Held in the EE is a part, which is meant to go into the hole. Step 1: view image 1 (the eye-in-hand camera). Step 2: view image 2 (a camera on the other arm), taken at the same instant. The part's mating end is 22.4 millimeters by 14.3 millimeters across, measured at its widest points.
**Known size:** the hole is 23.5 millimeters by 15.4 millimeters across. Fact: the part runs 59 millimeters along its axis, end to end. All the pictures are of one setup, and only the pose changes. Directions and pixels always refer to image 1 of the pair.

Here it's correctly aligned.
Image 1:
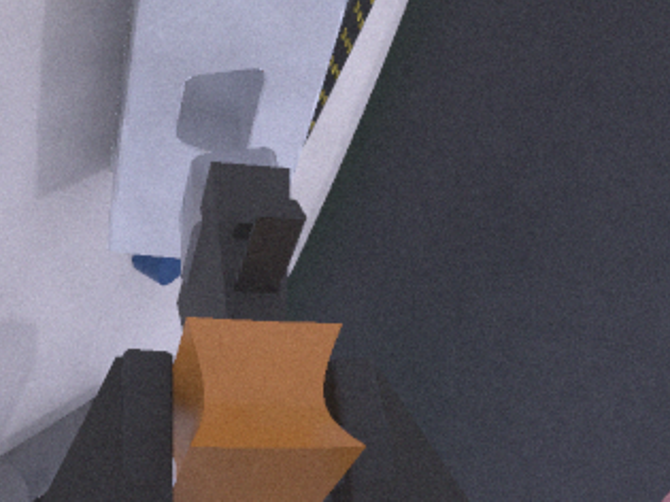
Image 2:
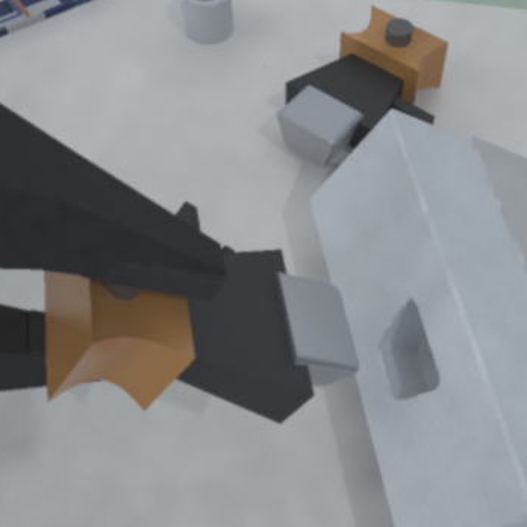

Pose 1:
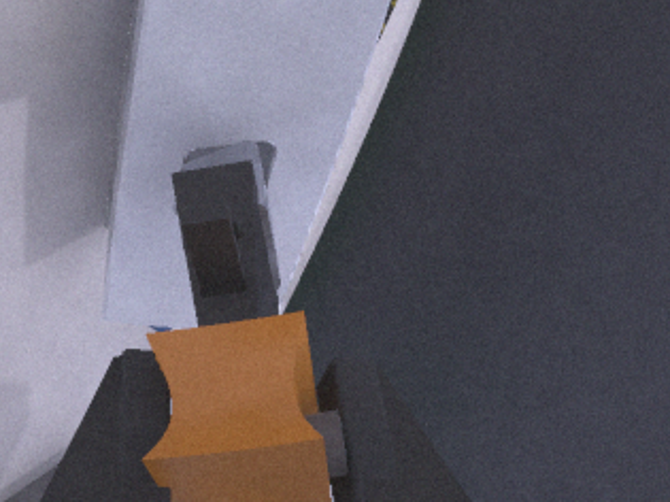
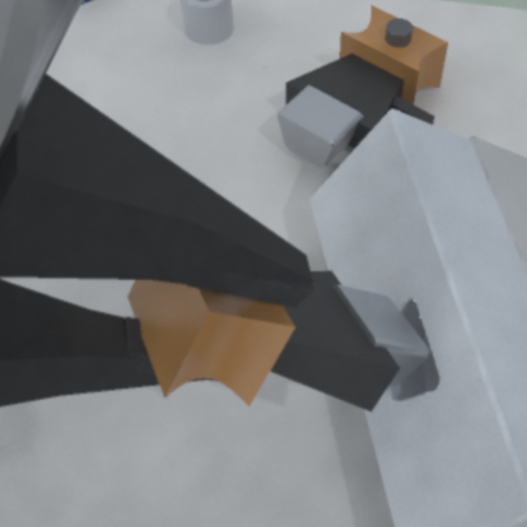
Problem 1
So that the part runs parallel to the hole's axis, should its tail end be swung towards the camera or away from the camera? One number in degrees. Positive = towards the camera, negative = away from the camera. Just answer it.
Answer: 0

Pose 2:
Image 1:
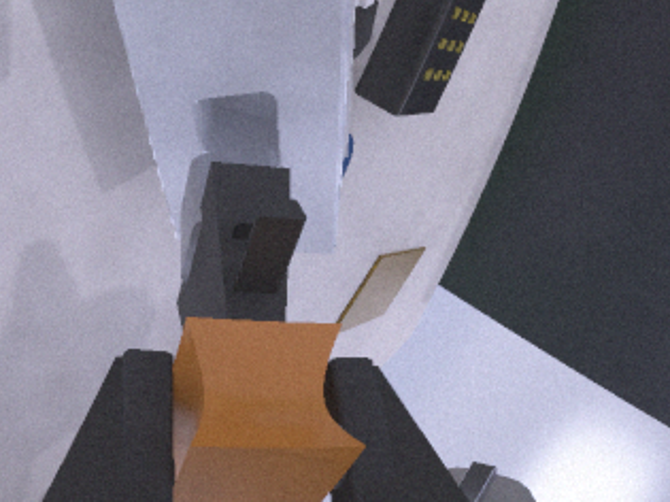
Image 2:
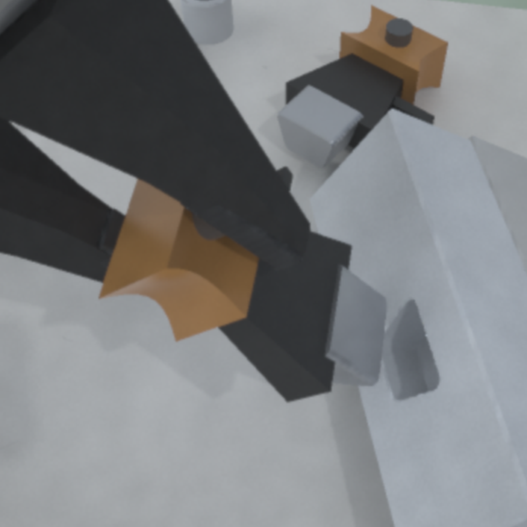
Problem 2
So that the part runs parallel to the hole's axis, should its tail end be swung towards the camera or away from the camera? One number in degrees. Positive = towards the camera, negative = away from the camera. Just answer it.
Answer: -14

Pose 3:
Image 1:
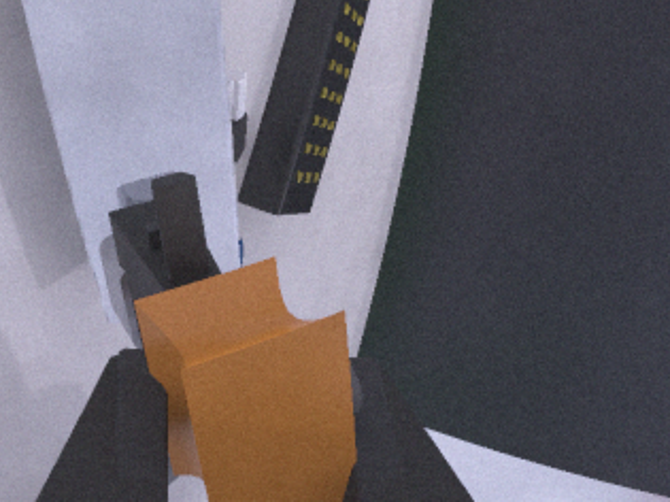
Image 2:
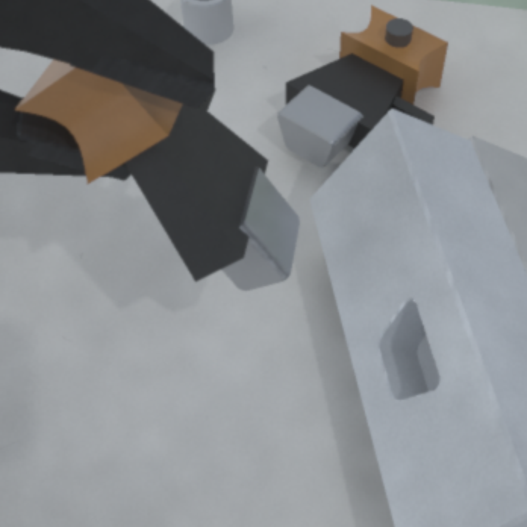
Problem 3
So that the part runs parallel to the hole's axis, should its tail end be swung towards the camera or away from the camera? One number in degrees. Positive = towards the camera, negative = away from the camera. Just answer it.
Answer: -27

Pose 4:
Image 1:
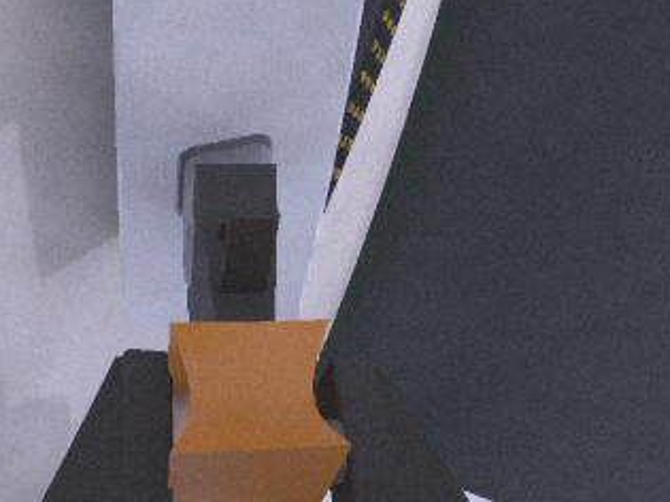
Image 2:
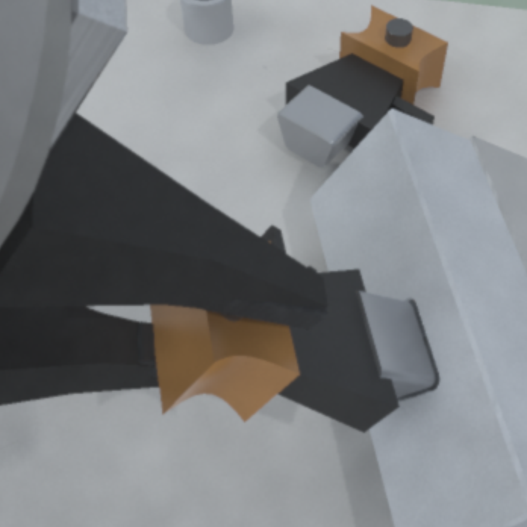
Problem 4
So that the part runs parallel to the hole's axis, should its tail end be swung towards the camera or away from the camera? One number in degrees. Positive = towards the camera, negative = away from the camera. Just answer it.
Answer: 0
